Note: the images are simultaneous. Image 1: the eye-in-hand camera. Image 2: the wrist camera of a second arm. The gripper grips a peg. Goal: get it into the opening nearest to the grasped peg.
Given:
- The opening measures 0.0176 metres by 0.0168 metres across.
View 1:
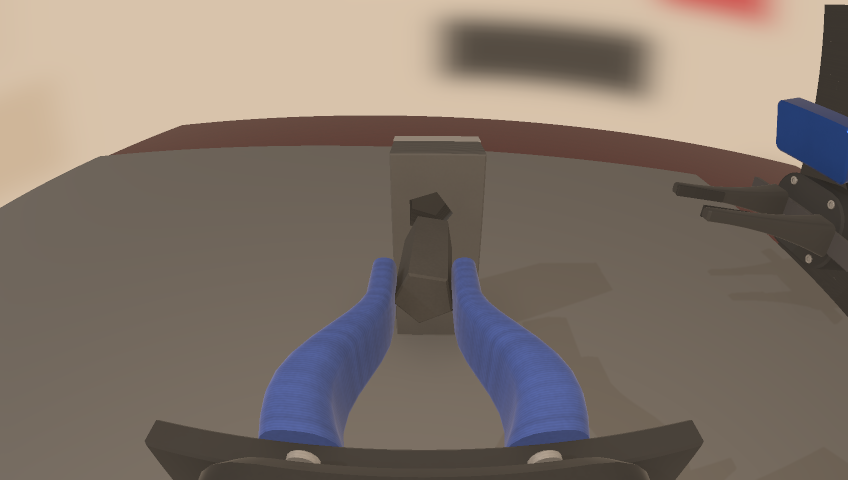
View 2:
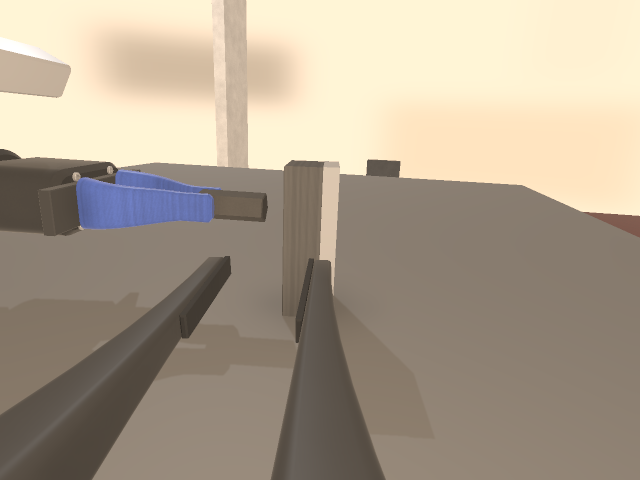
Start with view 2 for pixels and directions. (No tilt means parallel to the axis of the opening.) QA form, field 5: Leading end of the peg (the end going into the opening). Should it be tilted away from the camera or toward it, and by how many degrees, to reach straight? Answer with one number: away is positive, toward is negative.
2°
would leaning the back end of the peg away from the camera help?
no
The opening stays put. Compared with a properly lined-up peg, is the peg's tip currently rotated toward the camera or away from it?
The tip is rotated 2° toward the camera.
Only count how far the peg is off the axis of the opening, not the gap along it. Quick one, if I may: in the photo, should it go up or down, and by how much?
Up, 3 mm
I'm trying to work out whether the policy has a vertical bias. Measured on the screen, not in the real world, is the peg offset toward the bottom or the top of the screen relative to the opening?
Bottom
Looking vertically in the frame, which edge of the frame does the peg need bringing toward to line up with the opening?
The top edge
